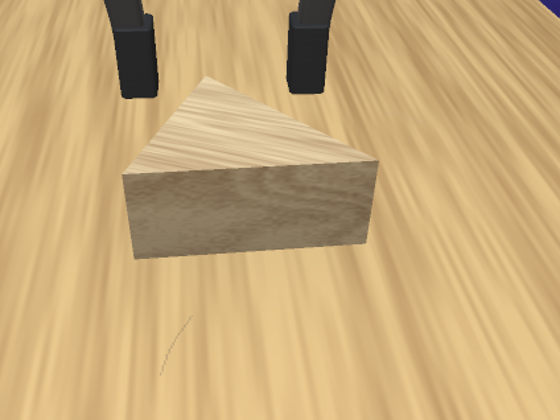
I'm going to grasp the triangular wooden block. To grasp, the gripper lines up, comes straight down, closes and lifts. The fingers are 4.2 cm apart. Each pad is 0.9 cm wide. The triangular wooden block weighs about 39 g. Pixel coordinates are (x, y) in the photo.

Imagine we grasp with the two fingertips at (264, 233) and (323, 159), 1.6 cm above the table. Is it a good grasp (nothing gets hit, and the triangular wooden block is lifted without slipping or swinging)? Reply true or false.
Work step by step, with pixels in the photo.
Way in: clear.
The fingers overlap it by 1.6 cm from their tips.
Width at the pads: 2.5 cm
Once gripped, the pads press on it about 25° from head-on.
Weight: about 39 g
Center of mass: (235, 175), 2.1 cm horizontally from the middle of where it's gripped
The pads can hold that.
Answer: true
